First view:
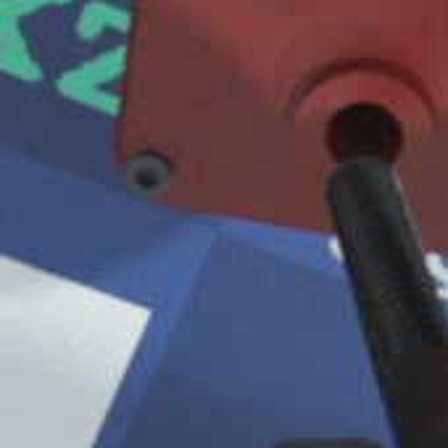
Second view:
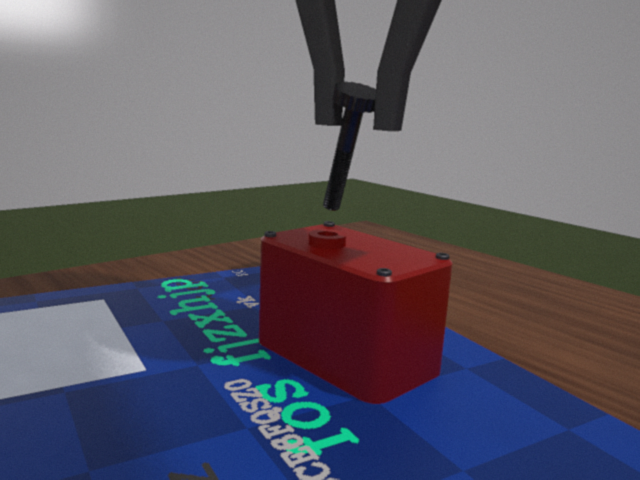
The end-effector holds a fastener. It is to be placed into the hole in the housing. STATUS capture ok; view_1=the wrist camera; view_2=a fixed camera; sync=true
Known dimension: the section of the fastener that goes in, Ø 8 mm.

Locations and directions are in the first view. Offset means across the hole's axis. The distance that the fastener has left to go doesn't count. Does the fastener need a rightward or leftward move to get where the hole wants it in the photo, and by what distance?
Leftward, 1 mm

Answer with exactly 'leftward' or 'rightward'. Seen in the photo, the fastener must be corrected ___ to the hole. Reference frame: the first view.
leftward

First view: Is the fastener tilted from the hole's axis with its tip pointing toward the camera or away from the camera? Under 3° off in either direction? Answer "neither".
toward

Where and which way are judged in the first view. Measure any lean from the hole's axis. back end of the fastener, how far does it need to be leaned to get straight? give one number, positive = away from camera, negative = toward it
-5°

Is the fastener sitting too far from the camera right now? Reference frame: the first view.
No

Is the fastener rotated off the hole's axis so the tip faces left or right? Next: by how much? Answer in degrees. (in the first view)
19° left
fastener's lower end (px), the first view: (359, 185)
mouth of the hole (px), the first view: (364, 138)
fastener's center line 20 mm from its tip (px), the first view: (401, 313)
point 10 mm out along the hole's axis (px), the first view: (354, 177)
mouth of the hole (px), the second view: (327, 233)
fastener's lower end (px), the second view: (331, 206)
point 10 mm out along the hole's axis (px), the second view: (328, 211)
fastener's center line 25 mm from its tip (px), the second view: (343, 155)
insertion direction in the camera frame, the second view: [-0.05, 0.97, 0.26]
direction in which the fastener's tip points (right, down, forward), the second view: [-0.19, 0.82, 0.53]
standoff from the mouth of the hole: 12 mm
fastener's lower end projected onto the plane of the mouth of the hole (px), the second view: (329, 233)
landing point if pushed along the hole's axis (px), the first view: (371, 134)

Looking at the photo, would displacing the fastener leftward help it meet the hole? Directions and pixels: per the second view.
Yes

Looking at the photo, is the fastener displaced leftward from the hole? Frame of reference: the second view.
No
